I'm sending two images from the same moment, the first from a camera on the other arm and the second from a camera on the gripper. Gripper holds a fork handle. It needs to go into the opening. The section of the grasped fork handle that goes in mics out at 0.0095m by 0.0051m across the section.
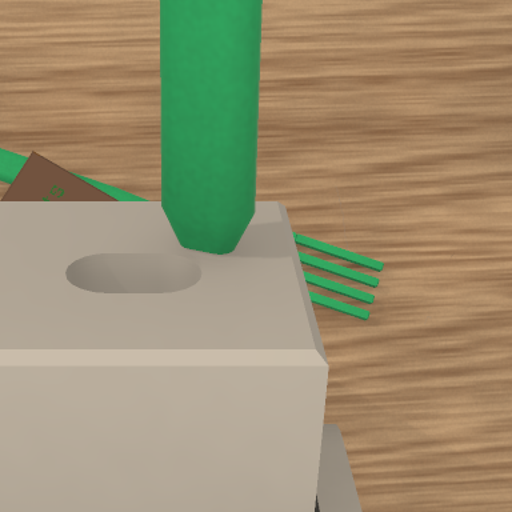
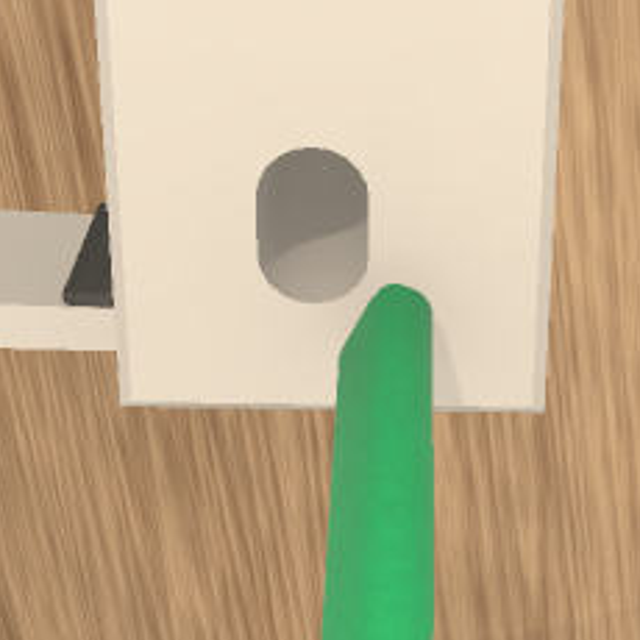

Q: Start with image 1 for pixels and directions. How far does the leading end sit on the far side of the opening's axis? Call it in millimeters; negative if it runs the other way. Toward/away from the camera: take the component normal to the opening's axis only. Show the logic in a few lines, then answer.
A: Image 1: leading end at (207, 245), opening at (133, 272)
Image 2: leading end at (386, 315), opening at (312, 227)
Let g be the gap along the axis, d the offset away from image 1's camera, and s the offset to the right in image 1
s ≈ 7.1 mm
In image 1 it looks 2.7 mm out along the axis: 0.9 g + 0.45 d - 0.02 s = 2.7
In image 2 it looks 6.3 mm across the axis (right is positive): 1.0 d + 0.07 s = 6.3
Solving: g = 0.3 mm, d = 5.8 mm
=> 5.8
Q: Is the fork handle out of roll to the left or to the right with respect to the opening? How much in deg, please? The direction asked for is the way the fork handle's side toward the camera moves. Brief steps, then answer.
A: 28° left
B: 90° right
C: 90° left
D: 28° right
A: Across its leading end, its midline runs from (181, 240) to (233, 250)
Matched to the opening, that would run from (178, 245) to (235, 244)
So it's rolled about 28° to the left
=> A
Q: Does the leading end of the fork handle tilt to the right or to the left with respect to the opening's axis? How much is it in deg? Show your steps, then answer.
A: Leading end at (207, 245)
20 mm back along its center line: (209, 43)
If it were straight, that would be at (214, 43)
The difference has a component of 4.4 px to the left
At about 11.1 px/mm, that's 4.4 / 11.1 = 0.4 mm
Its rear end leans asin(0.4 / 20) = 1° that way, so its leading end points to the right
=> Right, 1°
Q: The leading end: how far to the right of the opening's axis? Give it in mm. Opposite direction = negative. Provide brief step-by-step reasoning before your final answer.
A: Leading end at (207, 245), opening at (133, 272)
Gap along the axis ≈ 0.2 mm
Pushed straight in, it lands at (207, 247)
Its miss has a component of 73.0 px to the right
Scale that way ≈ 10.33 px/mm
Offset = 73.0 / 10.33 = 7.1 mm
=> 7.1
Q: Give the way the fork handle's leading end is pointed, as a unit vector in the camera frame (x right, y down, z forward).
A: [0.02, 0.86, 0.51]
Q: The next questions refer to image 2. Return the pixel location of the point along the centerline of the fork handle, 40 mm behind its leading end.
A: (377, 599)
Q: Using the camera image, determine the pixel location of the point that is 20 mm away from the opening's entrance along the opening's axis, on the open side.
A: (299, 355)
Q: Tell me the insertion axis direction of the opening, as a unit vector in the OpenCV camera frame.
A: [0.01, -0.57, 0.82]
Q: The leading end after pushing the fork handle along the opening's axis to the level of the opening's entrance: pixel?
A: (386, 313)
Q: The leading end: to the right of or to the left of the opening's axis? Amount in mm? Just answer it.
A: Right, 6.0 mm
